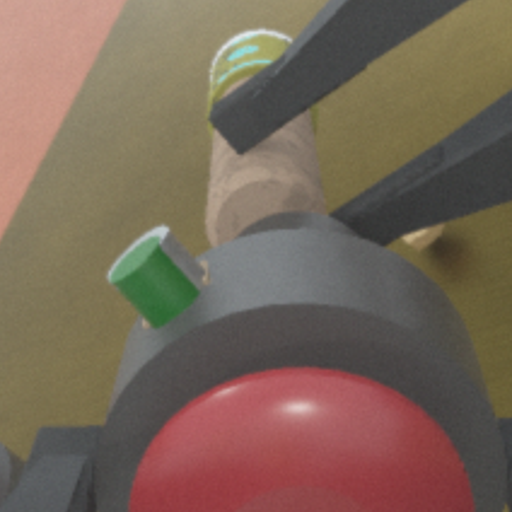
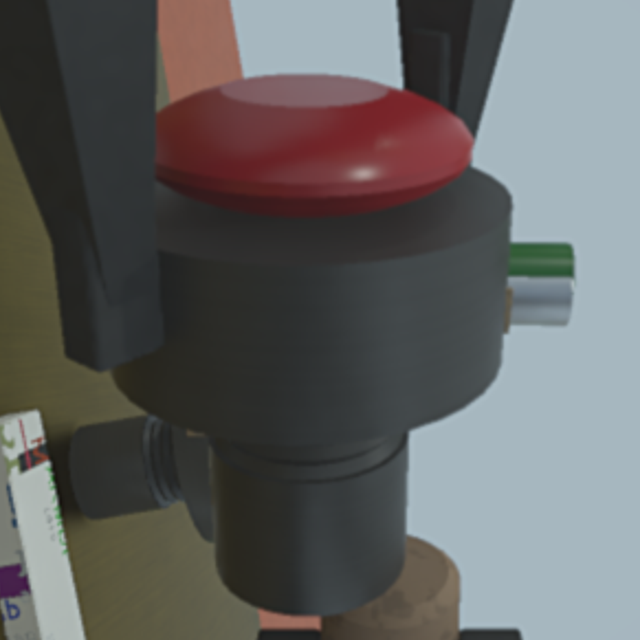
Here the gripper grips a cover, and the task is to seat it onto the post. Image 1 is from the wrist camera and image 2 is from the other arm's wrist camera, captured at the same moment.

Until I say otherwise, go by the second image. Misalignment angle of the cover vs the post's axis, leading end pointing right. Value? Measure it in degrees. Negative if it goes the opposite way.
-1
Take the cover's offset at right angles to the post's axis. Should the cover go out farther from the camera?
No
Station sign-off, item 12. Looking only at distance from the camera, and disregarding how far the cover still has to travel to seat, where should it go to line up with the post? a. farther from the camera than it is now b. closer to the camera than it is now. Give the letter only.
b
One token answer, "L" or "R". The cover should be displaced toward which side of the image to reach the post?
R
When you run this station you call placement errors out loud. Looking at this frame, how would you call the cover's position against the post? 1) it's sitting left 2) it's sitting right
1
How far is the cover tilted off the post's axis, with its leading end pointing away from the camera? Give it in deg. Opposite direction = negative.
-1
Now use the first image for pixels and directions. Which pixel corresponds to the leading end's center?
[297, 284]
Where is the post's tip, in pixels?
[266, 227]
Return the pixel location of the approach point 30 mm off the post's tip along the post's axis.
[269, 302]
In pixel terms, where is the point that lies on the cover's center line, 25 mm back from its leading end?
[298, 352]
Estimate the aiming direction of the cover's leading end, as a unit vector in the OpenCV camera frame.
[0.00, -0.29, 0.96]
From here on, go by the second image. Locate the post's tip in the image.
[389, 569]
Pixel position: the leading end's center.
[311, 555]
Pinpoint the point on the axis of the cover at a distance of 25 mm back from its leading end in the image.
[309, 422]
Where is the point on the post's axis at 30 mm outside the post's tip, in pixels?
[389, 409]
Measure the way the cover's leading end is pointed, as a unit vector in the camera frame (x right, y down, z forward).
[-0.02, 0.92, 0.40]
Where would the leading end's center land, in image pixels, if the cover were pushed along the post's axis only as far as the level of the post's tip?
[311, 558]
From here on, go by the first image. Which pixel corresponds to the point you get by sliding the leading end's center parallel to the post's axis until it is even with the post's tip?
[297, 283]
